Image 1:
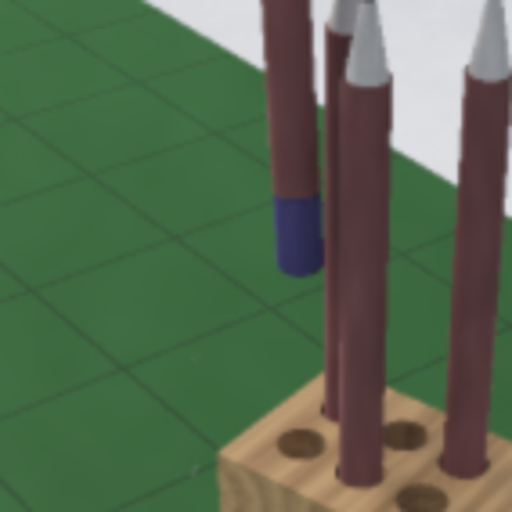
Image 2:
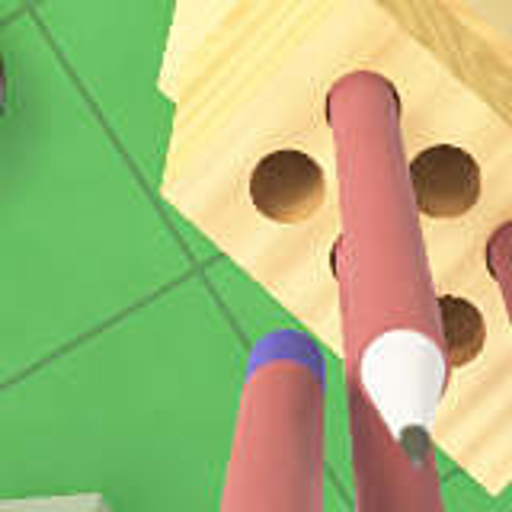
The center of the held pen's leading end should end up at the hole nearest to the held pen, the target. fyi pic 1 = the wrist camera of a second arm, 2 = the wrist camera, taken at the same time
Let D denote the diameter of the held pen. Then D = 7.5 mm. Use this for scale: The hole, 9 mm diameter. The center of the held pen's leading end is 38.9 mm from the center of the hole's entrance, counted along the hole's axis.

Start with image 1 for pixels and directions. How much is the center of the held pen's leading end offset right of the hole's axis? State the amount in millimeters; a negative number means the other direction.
0.2
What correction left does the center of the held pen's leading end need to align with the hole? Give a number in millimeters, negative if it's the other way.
0.2
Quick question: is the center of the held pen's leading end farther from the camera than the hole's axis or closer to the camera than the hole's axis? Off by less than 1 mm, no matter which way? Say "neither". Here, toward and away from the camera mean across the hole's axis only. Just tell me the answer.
Closer
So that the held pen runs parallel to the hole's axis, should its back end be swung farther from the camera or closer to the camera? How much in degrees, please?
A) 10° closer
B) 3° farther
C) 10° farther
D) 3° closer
A
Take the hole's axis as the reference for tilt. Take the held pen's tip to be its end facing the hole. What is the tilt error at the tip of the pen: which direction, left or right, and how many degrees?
Right, 2°
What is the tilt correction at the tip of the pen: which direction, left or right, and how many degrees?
Left, 2°
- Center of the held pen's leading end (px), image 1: [301, 270]
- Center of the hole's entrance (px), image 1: [302, 444]
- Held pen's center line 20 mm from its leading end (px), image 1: [294, 148]
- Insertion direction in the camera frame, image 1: [-0.04, 0.80, 0.60]
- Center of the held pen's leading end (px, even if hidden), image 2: [287, 366]
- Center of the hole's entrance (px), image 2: [287, 186]
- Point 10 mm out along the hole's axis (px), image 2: [288, 215]
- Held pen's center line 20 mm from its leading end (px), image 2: [281, 422]
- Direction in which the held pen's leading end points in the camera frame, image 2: [0.05, 0.07, 1.00]
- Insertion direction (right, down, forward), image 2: [0.02, -0.10, 0.99]
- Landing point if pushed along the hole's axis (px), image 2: [285, 229]
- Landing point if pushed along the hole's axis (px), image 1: [303, 462]
